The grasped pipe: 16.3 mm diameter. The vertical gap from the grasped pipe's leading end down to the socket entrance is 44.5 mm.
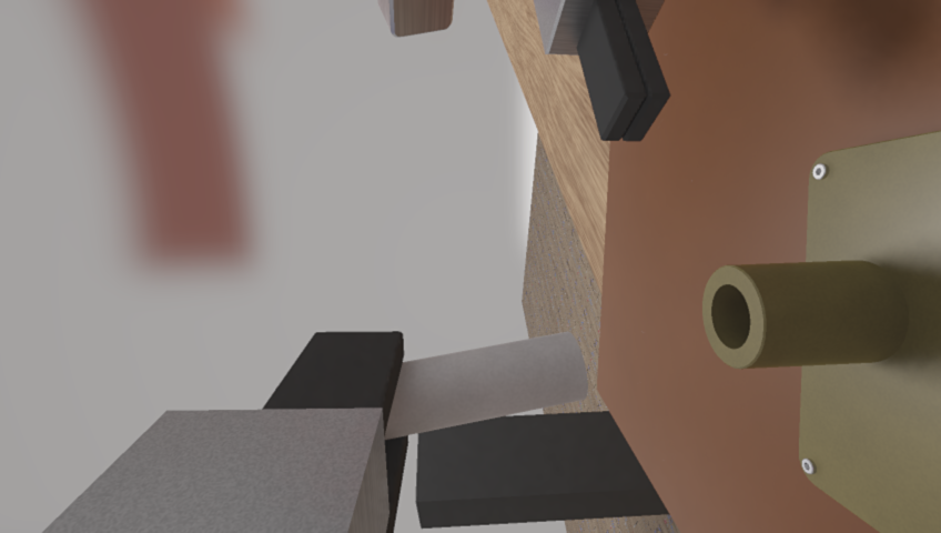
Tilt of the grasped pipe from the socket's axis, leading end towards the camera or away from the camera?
Away
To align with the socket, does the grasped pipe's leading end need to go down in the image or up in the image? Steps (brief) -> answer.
Leading end at [574, 365], socket at [729, 316]
Gap along the axis ≈ 44.5 mm
Pushed straight in, it lands at [755, 356]
Its miss has a component of 41.7 px down in the image
Scale that way ≈ 4.01 px/mm
Offset = 41.7 / 4.01 = 10.4 mm
Answer: Up
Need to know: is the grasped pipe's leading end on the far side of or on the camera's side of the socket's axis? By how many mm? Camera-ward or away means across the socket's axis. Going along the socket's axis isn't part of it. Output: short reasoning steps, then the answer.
Leading end at [574, 365], socket at [729, 316]
Gap along the axis ≈ 44.5 mm
Pushed straight in, it lands at [755, 356]
Its miss has a component of 19.8 px towards the camera
Scale that way ≈ 2.42 px/mm
Offset = 19.8 / 2.42 = 8.2 mm
Answer: Camera's side, 8.2 mm
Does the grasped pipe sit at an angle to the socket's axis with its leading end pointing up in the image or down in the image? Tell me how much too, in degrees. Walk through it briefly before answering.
Leading end at [574, 365]
30 mm back along its center line: [451, 388]
If it were straight, that would be at [449, 371]
The difference has a component of 17.6 px down in the image
At about 4.36 px/mm, that's 17.6 / 4.36 = 4.0 mm
Its back end leans asin(4.0 / 30) = 8° that way, so its leading end points up in the image
Answer: Up, 8°
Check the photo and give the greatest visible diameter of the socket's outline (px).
65 px
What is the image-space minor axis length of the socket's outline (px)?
38 px
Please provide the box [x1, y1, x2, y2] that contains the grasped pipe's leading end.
[563, 331, 587, 399]
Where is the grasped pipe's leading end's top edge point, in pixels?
[567, 331]
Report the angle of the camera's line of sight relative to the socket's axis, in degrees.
59°
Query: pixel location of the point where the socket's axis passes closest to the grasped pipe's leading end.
[563, 323]
